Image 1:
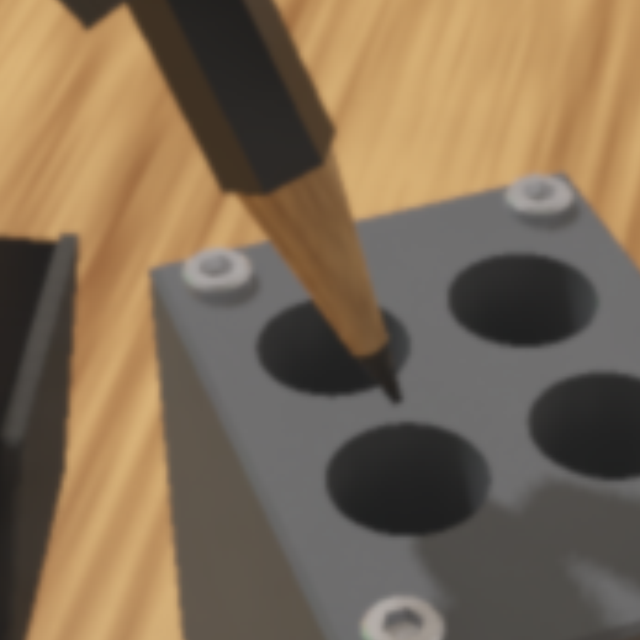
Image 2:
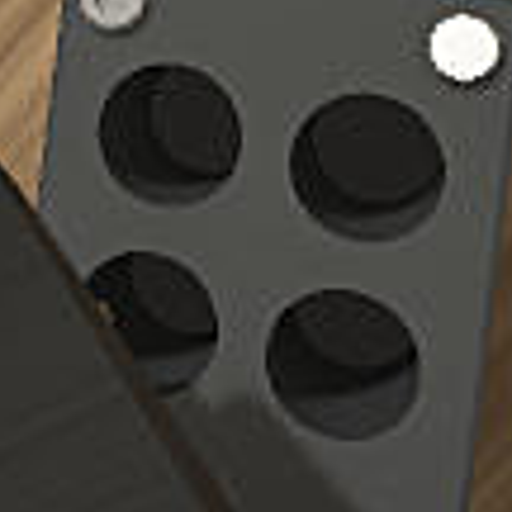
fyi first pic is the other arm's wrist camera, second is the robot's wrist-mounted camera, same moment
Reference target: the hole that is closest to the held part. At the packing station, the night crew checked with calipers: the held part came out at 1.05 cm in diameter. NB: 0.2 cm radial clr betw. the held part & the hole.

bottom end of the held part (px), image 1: (397, 401)
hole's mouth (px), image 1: (408, 478)
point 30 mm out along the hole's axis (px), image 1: (407, 199)
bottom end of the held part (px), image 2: (125, 330)
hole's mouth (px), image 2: (144, 324)
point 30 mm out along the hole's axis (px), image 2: (87, 388)
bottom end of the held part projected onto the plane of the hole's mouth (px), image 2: (139, 315)
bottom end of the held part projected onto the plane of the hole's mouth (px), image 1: (397, 474)
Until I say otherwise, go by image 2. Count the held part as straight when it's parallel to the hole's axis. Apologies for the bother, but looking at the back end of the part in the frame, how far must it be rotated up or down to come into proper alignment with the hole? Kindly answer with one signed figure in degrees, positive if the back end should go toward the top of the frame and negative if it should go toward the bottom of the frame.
-17°
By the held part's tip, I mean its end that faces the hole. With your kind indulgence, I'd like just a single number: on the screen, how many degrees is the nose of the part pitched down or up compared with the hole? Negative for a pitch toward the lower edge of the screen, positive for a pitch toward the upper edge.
-17°
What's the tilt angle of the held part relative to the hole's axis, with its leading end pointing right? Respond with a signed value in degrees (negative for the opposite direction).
16
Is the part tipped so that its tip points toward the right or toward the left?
Its tip points toward the right.
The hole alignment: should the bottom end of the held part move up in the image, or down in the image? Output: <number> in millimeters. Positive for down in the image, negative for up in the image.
0.8
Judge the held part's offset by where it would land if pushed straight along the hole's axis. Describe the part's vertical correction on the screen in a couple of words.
Move it down
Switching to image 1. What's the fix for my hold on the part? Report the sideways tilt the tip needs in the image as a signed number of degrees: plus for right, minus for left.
-22°
